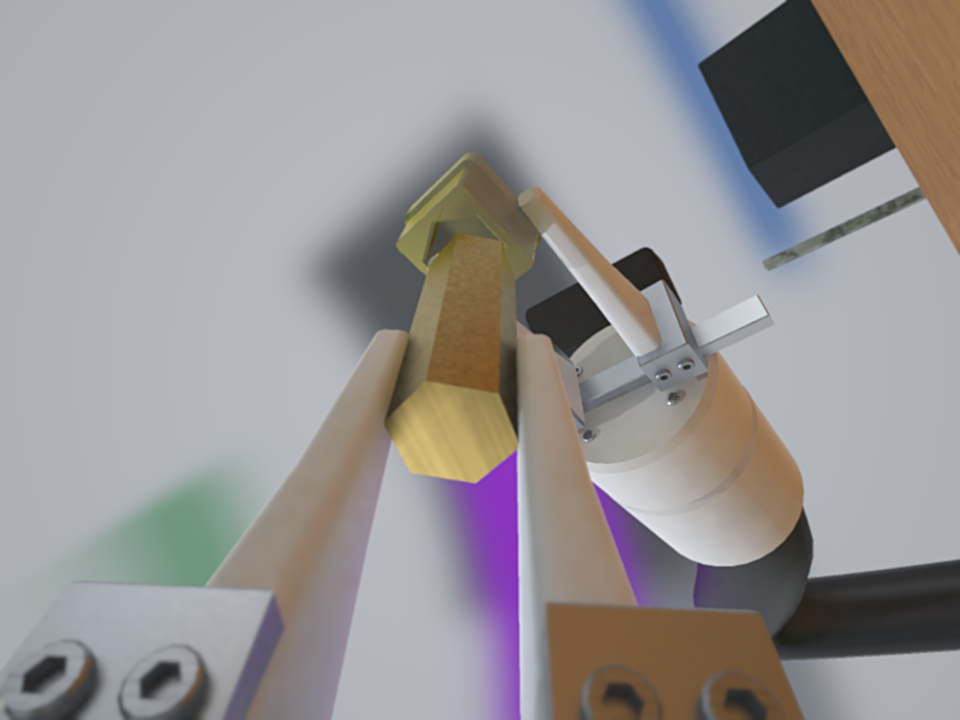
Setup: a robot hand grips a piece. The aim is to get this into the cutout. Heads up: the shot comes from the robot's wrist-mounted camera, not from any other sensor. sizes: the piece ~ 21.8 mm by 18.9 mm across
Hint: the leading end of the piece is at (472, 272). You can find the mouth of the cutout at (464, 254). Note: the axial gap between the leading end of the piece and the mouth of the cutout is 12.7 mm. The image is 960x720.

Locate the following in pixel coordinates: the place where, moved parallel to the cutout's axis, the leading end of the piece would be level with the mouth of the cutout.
(479, 250)

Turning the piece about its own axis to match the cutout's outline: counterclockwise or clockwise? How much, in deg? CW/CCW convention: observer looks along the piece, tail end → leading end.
24.0° counterclockwise

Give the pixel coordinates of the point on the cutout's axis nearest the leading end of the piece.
(456, 276)

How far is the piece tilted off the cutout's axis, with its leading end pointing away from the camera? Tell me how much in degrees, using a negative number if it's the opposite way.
5.8

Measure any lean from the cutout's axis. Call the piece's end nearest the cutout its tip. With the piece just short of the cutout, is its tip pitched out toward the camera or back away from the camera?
Back away from the camera

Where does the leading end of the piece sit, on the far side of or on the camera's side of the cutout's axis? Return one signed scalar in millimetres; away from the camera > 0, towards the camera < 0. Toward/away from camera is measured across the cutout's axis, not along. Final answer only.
-3

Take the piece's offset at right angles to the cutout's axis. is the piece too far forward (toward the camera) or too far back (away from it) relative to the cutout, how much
too far forward, 3 mm

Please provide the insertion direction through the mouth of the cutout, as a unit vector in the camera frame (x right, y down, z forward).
[0.13, -0.61, 0.78]

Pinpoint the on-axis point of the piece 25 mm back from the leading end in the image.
(466, 320)

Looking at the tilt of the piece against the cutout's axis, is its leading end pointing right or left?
Left

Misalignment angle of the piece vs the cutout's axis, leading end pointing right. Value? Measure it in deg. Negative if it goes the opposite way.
-3.6

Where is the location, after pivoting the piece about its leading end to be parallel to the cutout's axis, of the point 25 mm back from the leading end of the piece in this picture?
(456, 327)
